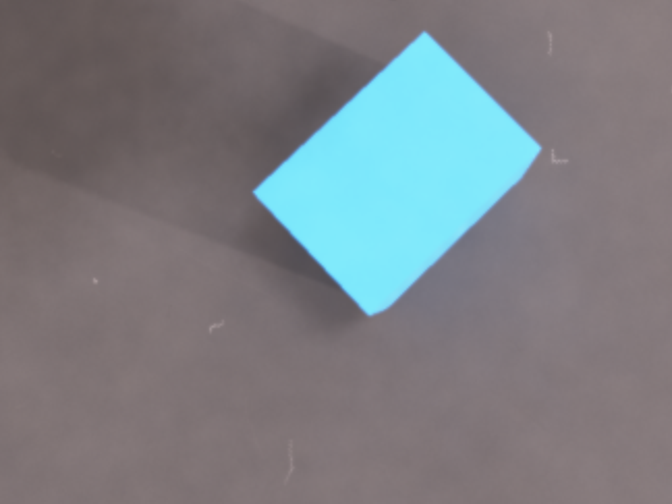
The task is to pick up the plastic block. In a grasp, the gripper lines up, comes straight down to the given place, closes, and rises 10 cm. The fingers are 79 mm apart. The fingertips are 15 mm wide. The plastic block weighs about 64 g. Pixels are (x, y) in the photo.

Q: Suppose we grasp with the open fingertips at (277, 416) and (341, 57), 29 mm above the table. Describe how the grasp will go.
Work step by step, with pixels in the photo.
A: Way in: clear.
The fingers overlap it by 14 mm from their tips.
They meet a corner or a slope.
That's too steep for friction to hold.
Answer: It slips out as the fingers close.
